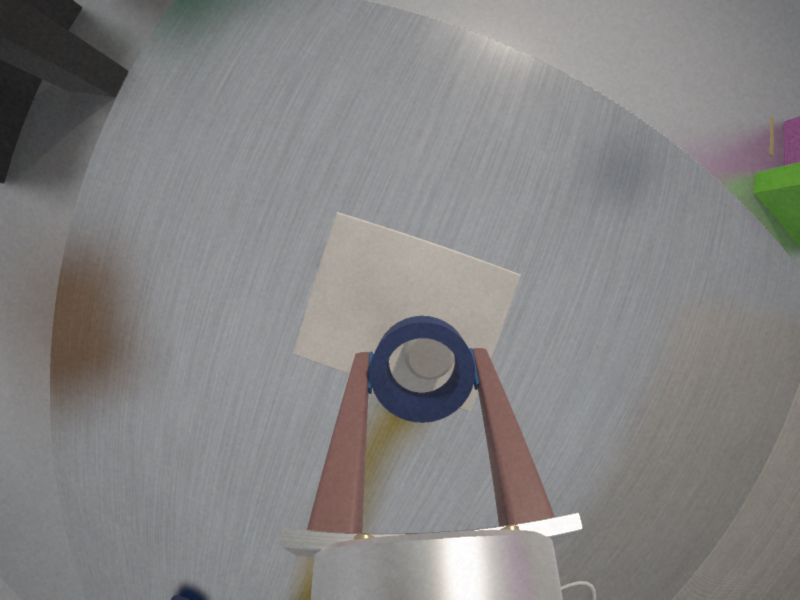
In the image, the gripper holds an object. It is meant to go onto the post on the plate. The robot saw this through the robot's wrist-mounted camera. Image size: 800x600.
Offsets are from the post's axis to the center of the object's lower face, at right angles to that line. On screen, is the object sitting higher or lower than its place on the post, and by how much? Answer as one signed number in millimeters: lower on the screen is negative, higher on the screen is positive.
+2 mm
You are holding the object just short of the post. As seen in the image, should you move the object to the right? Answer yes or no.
Yes
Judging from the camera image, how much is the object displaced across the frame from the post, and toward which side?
5 mm toward the left
